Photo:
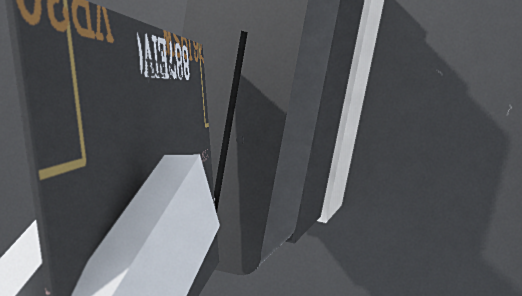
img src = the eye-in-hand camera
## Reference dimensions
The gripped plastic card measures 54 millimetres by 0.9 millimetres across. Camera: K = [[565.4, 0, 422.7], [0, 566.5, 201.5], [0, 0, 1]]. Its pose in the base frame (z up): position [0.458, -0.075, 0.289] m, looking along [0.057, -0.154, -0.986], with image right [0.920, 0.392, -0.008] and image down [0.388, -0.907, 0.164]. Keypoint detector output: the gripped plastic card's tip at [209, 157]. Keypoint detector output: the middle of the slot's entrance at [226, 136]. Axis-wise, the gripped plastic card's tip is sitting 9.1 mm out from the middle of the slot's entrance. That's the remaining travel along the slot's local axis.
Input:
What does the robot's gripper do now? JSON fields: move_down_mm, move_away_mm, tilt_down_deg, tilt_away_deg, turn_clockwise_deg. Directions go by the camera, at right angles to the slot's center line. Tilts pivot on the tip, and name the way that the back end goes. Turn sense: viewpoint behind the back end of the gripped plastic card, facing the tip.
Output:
{"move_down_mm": -4.3, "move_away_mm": -2.1, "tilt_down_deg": -3, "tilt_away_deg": 10, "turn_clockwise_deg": 13}

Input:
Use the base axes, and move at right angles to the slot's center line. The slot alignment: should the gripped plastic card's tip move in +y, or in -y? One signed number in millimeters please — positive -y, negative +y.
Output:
-4.8

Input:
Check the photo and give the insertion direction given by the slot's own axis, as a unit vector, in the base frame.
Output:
[0.00, 0.00, -1.00]

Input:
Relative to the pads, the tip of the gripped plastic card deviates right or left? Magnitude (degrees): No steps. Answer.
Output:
left, 10°

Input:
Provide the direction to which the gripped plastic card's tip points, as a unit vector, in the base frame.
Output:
[-0.18, -0.04, -0.98]

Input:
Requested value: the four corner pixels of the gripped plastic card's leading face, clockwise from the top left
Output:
[198, 50], [202, 50], [218, 256], [214, 256]

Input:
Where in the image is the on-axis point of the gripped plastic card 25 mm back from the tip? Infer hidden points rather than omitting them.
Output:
[185, 171]

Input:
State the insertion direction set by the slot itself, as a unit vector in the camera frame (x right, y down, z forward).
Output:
[0.01, -0.16, 0.99]

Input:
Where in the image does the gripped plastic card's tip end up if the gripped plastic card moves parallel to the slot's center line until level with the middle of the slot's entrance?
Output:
[222, 154]

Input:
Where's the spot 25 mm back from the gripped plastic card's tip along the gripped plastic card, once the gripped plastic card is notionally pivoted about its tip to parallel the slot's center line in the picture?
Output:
[162, 167]

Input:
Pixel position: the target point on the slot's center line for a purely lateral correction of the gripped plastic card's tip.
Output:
[213, 138]

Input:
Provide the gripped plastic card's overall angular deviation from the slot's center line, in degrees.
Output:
10°
